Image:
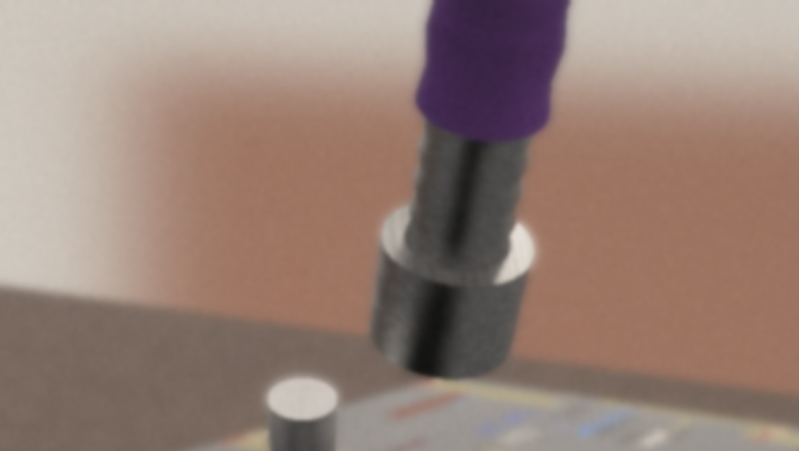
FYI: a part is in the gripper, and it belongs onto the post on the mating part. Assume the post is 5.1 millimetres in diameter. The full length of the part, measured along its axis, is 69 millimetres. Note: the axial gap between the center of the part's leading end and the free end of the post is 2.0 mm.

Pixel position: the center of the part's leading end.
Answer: (440, 336)

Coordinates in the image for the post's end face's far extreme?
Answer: (304, 377)

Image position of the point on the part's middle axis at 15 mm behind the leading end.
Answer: (473, 156)

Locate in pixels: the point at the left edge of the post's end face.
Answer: (267, 396)

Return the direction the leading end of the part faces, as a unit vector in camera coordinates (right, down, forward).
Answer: [-0.08, 0.69, 0.72]

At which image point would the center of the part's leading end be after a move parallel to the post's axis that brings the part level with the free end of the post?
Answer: (438, 359)

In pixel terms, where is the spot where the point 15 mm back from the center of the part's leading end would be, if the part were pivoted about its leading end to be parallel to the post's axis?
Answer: (455, 148)

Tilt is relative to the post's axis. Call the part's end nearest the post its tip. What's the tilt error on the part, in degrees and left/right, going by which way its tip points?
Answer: 5° left

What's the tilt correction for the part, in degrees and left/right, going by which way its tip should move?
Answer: 5° right

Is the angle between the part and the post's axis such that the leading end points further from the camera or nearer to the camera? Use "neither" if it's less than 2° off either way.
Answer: Further

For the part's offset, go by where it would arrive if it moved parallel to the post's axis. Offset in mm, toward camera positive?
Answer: -5 mm

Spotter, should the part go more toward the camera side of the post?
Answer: Yes

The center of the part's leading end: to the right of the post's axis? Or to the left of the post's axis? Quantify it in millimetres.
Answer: 10 mm right

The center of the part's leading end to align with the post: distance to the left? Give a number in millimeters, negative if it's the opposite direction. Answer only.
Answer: 10

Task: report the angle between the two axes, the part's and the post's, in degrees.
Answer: 6
